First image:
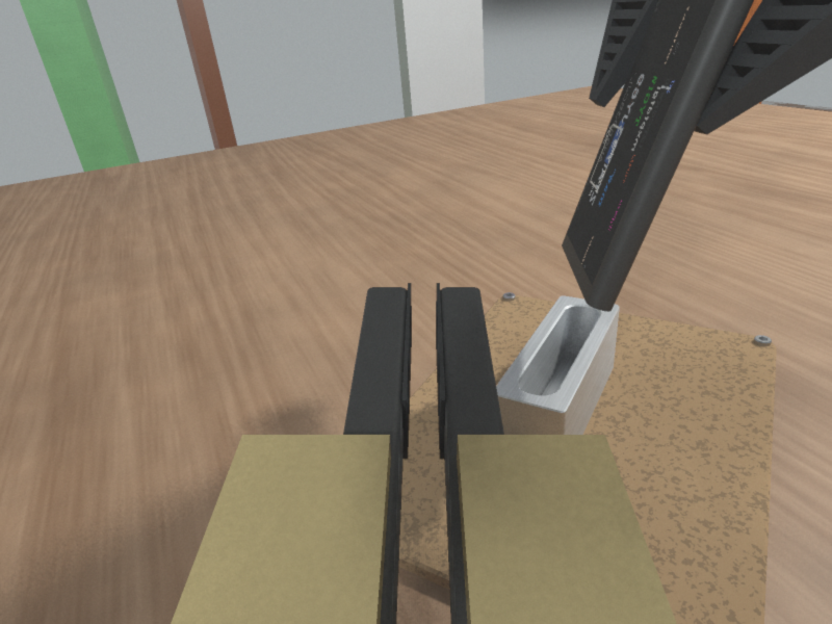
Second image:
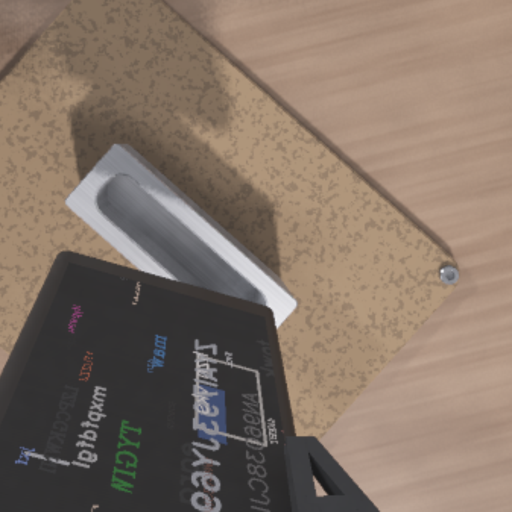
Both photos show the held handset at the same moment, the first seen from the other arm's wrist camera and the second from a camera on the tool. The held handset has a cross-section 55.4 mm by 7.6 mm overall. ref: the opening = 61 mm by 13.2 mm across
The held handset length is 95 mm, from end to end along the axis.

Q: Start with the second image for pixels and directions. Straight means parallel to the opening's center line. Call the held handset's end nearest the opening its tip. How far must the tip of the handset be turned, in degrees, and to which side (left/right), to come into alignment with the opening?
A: 1.9 degrees, left
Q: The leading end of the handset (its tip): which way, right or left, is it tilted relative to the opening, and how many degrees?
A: Right, 1.9°
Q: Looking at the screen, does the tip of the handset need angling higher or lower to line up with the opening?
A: Lower
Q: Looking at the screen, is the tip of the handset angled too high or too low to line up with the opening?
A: Too high
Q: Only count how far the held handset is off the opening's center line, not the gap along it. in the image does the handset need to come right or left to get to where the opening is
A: right
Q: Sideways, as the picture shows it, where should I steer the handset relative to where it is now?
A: Further right
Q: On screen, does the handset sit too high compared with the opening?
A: No
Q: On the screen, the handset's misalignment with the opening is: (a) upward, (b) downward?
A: (b) downward
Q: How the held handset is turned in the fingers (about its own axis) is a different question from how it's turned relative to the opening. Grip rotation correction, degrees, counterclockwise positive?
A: +18.4°
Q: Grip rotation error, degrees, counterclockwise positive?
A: -18.4°
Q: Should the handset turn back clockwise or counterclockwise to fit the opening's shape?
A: clockwise
